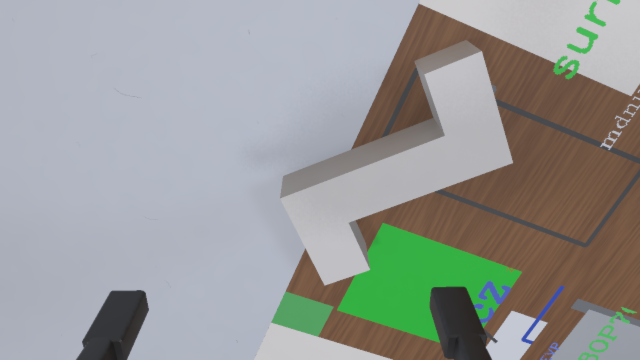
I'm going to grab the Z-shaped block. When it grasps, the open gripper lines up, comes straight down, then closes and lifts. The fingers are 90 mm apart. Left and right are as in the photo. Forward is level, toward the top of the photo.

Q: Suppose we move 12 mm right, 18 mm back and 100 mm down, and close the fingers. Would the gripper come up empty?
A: No.

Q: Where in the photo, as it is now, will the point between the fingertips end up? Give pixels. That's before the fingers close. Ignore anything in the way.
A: [322, 200]

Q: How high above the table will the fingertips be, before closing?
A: 6 mm

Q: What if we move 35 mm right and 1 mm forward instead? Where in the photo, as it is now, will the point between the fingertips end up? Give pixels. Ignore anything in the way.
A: [398, 296]

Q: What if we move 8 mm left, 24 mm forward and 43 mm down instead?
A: [272, 174]

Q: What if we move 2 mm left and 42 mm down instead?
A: [289, 230]

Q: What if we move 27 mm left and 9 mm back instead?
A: [205, 321]

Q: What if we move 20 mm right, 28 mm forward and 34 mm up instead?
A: [361, 297]

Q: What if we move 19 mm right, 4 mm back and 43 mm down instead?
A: [342, 237]

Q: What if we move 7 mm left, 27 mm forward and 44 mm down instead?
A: [273, 166]

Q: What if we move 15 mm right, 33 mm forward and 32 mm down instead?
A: [335, 163]
